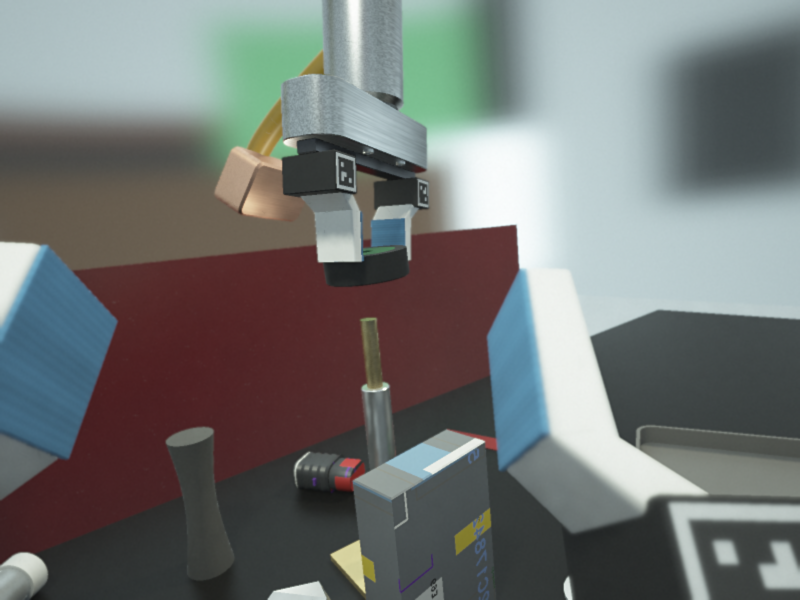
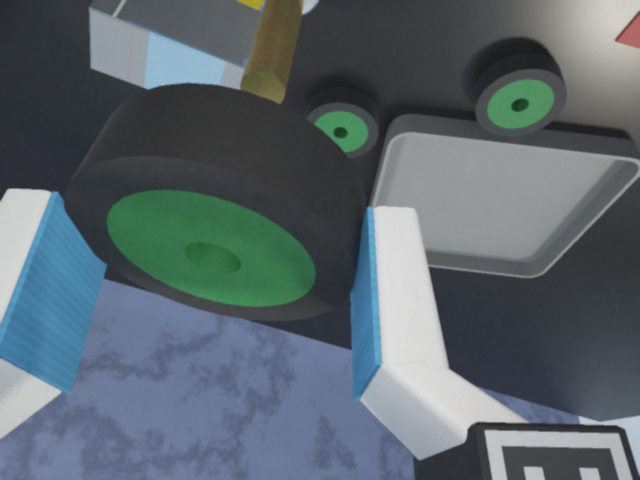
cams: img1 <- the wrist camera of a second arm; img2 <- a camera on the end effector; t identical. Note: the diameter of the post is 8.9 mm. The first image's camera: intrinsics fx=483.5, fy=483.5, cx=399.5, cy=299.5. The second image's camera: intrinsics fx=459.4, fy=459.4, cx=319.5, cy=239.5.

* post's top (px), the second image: (262, 90)
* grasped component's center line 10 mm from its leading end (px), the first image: (365, 260)
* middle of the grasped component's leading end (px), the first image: (368, 278)
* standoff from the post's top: 22.9 mm
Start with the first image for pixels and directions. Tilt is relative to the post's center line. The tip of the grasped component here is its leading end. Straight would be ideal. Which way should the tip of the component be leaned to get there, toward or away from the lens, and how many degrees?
Toward the lens, 3°
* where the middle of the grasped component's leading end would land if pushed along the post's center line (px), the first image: (372, 319)
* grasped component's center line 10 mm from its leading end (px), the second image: (221, 235)
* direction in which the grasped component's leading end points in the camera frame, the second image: [0.17, -0.82, 0.55]
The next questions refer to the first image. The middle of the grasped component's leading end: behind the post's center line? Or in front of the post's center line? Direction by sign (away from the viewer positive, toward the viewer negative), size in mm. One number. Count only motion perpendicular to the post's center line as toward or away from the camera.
-2.2
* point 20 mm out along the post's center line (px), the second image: (243, 165)
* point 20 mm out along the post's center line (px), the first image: (364, 283)
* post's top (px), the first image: (368, 319)
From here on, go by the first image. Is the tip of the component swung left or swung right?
It's swung right.
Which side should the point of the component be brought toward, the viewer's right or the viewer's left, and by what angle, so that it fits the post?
The viewer's left, 2°
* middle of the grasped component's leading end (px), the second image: (237, 189)
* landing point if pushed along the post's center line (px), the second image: (259, 102)
